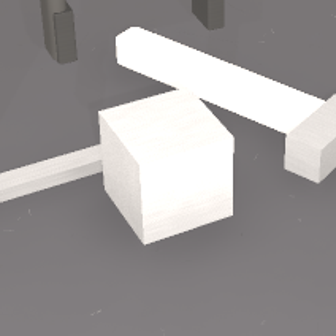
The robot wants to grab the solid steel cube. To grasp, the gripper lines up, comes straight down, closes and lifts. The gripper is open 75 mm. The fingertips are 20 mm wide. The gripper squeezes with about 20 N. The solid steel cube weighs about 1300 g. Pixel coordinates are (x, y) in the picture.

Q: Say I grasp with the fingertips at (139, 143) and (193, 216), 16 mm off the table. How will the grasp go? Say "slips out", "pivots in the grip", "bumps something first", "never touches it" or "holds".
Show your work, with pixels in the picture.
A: Way in: clear.
The fingers overlap it by 39 mm from their tips.
Width at the pads: 54 mm
Once gripped, the pads press on it head-on.
Weight: about 1300 g
Center of mass: (166, 164), 1 mm horizontally from the middle of where it's gripped
The pads can hold that.
Answer: holds
